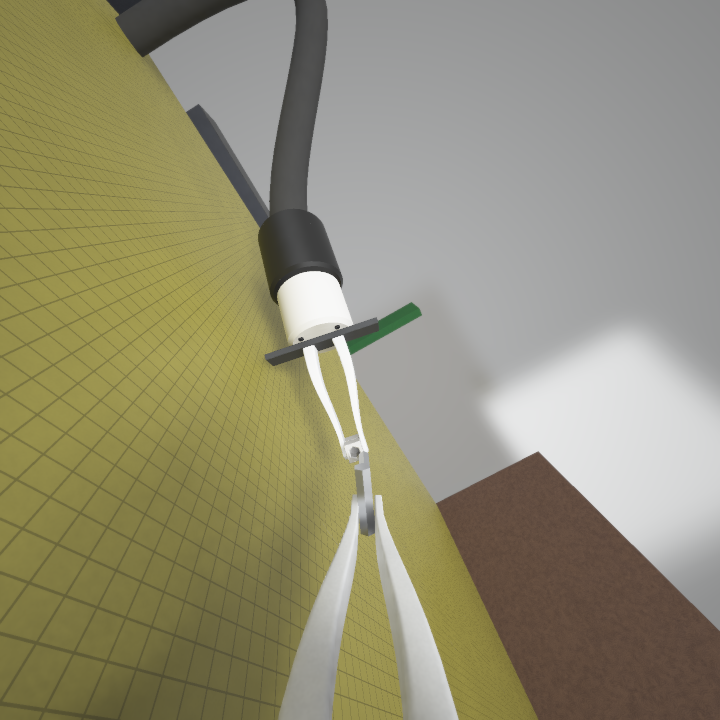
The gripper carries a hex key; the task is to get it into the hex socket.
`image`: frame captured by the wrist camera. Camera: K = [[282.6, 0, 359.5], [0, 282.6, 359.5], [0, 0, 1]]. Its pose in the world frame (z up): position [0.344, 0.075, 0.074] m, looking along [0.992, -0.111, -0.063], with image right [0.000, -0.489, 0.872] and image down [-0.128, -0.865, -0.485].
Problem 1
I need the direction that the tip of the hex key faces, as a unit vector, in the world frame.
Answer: [1.00, -0.05, -0.04]
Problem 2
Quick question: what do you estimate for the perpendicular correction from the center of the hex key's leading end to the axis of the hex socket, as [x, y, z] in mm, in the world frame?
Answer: [-0.2, 2.5, -6.4]
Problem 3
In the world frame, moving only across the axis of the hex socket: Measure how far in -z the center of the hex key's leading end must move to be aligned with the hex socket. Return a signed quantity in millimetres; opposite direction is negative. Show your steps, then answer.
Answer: Move right ≈ -6.8 mm, along [0.02, -0.47, 0.88]
Move away from the camera ≈ 0.8 mm, along [-0.13, -0.88, -0.46]
z: -6.8 × 0.88 + 0.8 × -0.46 = -6.4 mm
=> 6.4
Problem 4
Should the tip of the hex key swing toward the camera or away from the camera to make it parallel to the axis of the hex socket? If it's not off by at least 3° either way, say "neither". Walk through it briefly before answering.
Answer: If it were straight, the hex key would be seen about 18° from end-on
It's seen about 23° from end-on
Its tail end leans 23 - 18 = 5° away from the camera, so its tip points toward the camera
=> Away
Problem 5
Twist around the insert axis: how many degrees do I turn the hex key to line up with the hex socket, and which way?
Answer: 13°, counterclockwise
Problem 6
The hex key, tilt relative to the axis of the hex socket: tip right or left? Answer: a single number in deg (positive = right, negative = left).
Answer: 0
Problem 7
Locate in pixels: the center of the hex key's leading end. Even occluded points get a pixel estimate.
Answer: (363, 455)
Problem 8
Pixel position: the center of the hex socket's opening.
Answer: (354, 452)
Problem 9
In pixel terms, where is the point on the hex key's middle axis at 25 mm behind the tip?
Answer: (364, 471)
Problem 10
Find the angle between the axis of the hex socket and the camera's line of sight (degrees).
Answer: 18°
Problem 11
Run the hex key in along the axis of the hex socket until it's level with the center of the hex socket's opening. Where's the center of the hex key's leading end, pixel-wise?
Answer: (363, 451)
